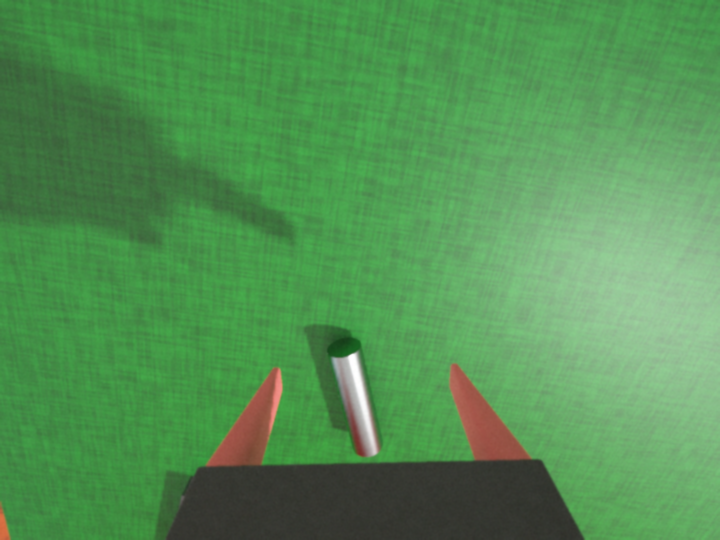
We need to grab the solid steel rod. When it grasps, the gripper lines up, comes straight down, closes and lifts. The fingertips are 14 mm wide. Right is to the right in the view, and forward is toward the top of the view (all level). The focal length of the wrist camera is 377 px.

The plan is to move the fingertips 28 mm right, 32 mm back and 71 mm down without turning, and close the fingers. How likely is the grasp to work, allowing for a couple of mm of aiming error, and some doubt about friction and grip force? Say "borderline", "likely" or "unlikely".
unlikely

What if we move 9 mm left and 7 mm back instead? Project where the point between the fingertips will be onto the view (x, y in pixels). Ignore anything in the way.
(345, 389)

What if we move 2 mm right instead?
(369, 376)

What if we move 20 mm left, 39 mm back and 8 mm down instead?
(325, 428)

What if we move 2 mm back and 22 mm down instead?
(364, 353)

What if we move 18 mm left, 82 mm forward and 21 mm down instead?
(323, 190)

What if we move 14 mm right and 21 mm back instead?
(395, 411)

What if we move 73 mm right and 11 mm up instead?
(532, 391)

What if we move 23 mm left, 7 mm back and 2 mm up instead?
(314, 392)
